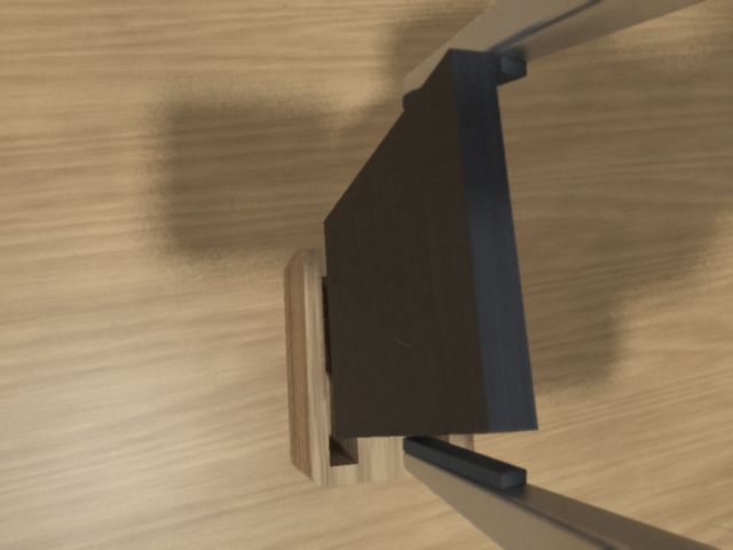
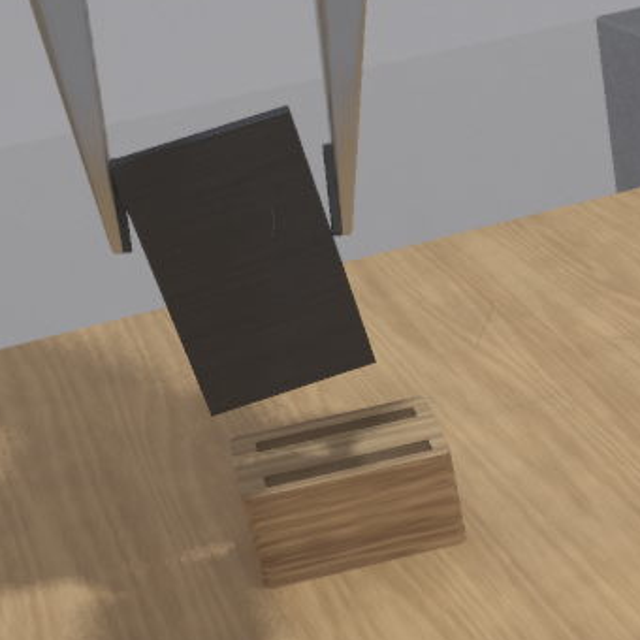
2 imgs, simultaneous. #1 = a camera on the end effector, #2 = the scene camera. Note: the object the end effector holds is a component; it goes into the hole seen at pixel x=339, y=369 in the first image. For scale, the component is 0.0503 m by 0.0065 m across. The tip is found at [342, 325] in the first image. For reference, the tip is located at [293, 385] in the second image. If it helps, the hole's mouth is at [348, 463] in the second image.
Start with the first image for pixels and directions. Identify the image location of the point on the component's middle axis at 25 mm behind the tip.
[374, 305]
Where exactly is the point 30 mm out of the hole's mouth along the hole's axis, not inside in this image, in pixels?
[372, 371]
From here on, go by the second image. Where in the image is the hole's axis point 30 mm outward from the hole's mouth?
[327, 373]
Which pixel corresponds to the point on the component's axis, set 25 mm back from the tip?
[264, 308]
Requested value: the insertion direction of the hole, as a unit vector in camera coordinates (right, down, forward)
[0.12, 0.84, 0.53]
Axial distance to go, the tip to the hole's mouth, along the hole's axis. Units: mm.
31.5 mm
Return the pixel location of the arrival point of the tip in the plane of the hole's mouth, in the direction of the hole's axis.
[316, 480]
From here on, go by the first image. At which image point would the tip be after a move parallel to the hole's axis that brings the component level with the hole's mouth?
[313, 330]
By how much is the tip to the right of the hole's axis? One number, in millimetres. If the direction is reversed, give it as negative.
-7.5
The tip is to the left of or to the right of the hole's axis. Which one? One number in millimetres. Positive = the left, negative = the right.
7.5
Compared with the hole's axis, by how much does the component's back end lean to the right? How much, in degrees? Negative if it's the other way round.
0
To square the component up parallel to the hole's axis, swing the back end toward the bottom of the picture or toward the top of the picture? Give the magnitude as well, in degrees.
7 degrees down
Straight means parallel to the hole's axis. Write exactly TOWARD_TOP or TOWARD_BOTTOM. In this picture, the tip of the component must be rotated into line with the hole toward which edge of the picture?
TOWARD_TOP
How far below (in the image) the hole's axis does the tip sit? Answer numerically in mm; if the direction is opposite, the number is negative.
-10.5
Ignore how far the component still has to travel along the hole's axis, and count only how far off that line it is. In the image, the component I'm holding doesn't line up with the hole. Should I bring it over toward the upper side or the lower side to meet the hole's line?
lower
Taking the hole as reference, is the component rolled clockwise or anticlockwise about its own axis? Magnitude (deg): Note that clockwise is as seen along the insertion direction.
1 degree clockwise
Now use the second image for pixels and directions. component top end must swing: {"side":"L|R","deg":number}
{"side":"R","deg":7}
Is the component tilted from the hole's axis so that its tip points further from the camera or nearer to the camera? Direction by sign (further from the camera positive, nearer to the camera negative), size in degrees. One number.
0
